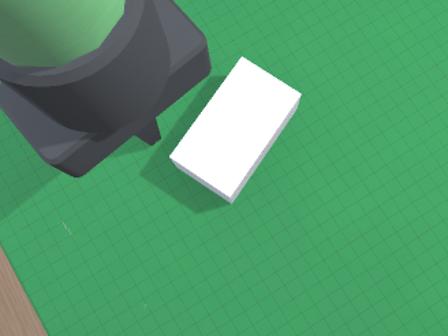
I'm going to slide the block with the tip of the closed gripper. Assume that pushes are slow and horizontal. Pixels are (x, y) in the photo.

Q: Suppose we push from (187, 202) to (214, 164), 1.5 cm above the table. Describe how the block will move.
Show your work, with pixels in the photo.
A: In the photo, it goes mostly up.
The center of mass is at (236, 131).
The push's line passes through the center of mass.
Pushing up, through the center of mass, slides it with almost no turn.
Answer: It slides along with almost no turn.
